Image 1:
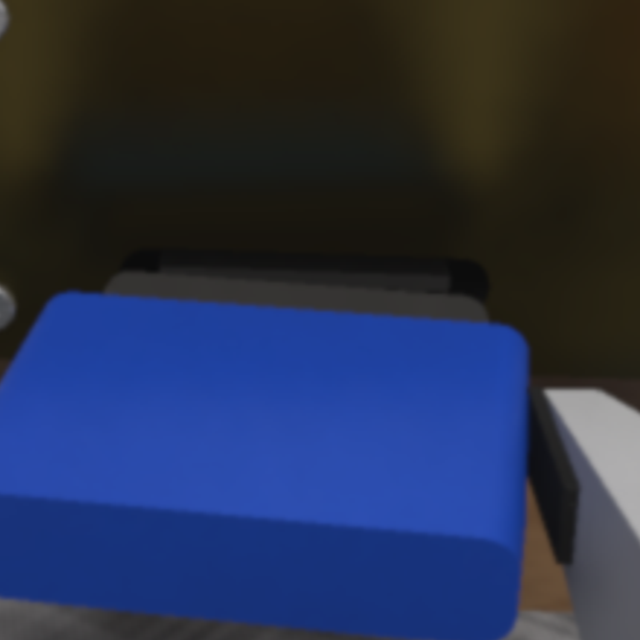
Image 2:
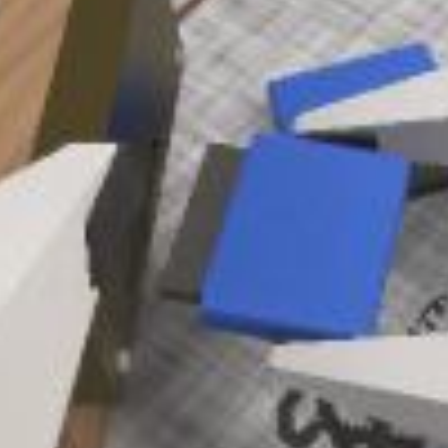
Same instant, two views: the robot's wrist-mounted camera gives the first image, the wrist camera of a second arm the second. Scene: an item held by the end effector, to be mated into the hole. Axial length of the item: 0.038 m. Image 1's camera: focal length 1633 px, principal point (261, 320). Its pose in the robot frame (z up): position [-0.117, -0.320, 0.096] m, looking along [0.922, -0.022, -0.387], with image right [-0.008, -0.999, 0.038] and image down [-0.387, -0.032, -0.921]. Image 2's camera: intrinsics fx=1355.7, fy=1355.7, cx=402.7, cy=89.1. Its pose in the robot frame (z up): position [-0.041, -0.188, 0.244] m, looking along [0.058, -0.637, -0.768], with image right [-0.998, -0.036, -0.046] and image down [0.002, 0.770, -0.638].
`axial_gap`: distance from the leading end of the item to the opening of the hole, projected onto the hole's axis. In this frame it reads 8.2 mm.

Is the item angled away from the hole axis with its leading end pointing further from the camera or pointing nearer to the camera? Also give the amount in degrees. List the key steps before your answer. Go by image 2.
If it were straight, the item would be seen about 78° from end-on
It's seen about 77° from end-on
Its back end leans 78 - 77 = 1° nearer to the camera, so its leading end points further from the camera
Final answer: Further, 1 degree

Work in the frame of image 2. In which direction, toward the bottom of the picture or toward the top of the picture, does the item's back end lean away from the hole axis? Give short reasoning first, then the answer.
Leading end at (186, 217)
30 mm back along its center line: (347, 247)
If it were straight, that would be at (350, 217)
The difference has a component of 29.7 px toward the bottom of the picture
At about 5.59 px/mm, that's 29.7 / 5.59 = 5.3 mm
Its back end leans asin(5.3 / 30) = 10° that way, so its leading end points toward the top of the picture
Final answer: Down

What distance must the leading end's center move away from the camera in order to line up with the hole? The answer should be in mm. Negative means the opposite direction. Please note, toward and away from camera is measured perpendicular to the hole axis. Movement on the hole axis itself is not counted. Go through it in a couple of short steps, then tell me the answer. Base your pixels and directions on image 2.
Image 2: leading end at (186, 217), hole at (143, 213)
Image 1: leading end at (294, 308), hole at (304, 282)
Let g be the gap along the axis, d the offset away from image 2's camera, and s the offset downward in image 2
s ≈ 0.5 mm
In image 2 it looks 7.6 mm out along the axis: 0.97 g + 0.24 d = 7.6
In image 1 it looks 2.2 mm out along the axis: 0.37 g + 0.83 d + 0.42 s = 2.2
Solving: g = 8.1 mm, d = -1.2 mm
Final answer: +1.2

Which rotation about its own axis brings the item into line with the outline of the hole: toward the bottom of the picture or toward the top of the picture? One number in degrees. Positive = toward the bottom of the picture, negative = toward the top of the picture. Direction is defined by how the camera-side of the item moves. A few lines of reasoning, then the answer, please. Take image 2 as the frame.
Across its leading end, its midline runs from (159, 294) to (210, 145)
Matched to the hole, that would run from (158, 292) to (211, 147)
So it's rolled about 1° toward the bottom of the picture
Final answer: -1

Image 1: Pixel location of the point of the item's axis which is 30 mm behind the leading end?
(237, 502)

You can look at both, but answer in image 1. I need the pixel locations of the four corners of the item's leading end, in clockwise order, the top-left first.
(109, 268), (486, 296), (482, 349), (111, 320)

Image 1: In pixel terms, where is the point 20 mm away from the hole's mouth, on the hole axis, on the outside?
(312, 374)

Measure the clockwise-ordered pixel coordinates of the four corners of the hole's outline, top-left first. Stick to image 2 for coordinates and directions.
(154, 132), (159, 151), (131, 300), (125, 283)

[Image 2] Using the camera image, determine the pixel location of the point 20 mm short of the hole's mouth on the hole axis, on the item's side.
(251, 214)

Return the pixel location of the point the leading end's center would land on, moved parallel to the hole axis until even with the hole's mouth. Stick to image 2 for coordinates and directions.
(141, 216)

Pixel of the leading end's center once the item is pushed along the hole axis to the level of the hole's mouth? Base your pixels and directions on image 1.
(292, 274)
